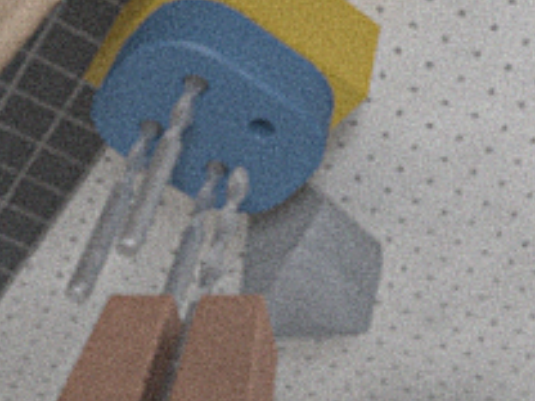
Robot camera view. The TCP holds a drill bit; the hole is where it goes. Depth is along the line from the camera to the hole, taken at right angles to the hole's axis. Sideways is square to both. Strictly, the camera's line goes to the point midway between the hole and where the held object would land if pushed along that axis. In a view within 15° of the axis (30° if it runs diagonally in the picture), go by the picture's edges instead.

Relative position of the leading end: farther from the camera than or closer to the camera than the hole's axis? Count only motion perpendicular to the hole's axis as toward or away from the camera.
closer

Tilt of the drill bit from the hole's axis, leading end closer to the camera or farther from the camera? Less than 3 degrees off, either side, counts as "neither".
neither

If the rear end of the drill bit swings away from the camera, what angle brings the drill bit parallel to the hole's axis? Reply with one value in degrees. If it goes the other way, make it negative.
0
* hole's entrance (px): (261, 129)
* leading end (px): (242, 174)
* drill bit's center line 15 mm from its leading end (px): (222, 236)
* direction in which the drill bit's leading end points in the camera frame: [-0.01, -0.61, 0.79]
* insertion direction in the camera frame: [0.00, -0.61, 0.79]
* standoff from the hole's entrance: 15.4 mm
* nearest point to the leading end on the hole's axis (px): (243, 185)
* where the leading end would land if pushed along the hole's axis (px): (259, 119)
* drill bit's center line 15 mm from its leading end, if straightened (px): (222, 236)
